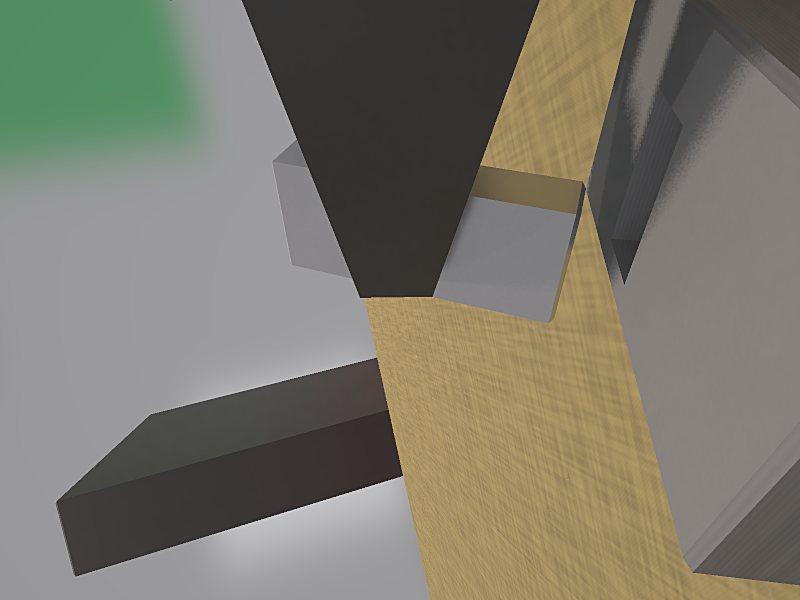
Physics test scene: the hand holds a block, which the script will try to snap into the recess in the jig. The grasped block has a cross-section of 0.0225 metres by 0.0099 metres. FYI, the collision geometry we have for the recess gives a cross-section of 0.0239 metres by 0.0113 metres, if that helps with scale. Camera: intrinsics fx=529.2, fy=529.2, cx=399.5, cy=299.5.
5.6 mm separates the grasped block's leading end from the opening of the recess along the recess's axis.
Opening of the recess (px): (640, 192)
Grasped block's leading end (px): (569, 256)
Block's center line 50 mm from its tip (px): (300, 204)
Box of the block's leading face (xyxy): [554, 188, 586, 318]
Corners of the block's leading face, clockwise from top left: (586, 188), (580, 216), (554, 318), (560, 288)
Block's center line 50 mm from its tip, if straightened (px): (277, 237)
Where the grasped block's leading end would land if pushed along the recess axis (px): (603, 258)

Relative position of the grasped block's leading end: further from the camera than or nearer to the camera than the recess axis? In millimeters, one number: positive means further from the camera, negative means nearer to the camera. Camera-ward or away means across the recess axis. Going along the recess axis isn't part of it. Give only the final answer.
+14

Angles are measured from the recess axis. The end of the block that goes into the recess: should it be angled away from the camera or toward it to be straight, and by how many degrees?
Away from the camera, 11°

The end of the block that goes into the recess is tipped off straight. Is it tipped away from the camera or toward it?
toward

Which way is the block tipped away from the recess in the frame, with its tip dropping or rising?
dropping

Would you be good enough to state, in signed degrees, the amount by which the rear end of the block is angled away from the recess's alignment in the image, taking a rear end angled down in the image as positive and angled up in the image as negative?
-7°

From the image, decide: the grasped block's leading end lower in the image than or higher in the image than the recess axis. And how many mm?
Lower, 10 mm

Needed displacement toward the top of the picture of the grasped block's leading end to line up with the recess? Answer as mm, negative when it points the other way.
+10
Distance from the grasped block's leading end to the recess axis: 17 mm
